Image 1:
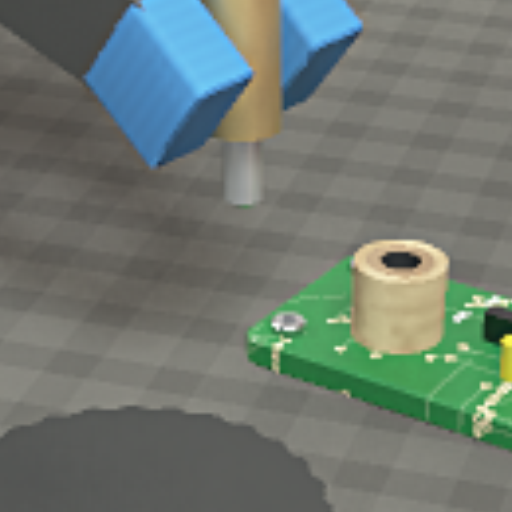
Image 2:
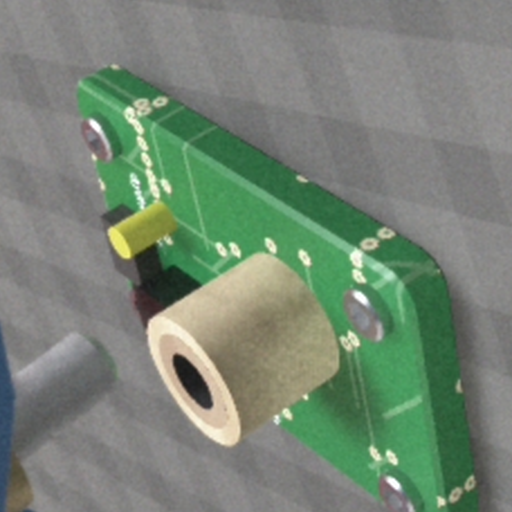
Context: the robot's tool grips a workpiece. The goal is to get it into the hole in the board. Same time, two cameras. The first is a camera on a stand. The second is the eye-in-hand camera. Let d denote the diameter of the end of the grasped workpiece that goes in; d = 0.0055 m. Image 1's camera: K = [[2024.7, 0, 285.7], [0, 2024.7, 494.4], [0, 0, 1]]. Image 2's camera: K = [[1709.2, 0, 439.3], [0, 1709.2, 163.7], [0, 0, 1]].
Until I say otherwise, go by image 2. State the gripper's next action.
Tilt the workpiece's tail end 5° toward the top of the picture, pivoting on its tip. Shift the workpiece 0.60 cm toward the bottom of the picture and 2.51 cm further from the camera. Then guide it straight in.
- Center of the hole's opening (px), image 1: (400, 260)
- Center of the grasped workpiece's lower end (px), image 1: (242, 203)
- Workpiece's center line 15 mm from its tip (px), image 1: (241, 100)
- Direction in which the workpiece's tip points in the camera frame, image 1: [0.00, 0.87, 0.49]
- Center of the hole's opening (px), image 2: (192, 381)
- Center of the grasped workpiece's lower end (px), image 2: (101, 356)
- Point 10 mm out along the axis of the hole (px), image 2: (104, 439)
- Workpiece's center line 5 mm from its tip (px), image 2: (49, 395)
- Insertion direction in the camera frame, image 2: [0.73, -0.46, 0.50]
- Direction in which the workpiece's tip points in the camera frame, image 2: [0.68, -0.53, 0.51]
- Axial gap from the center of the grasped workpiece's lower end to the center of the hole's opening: 1.39 cm
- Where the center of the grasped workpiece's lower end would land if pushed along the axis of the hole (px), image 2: (243, 266)
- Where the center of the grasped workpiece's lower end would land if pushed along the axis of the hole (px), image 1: (241, 290)
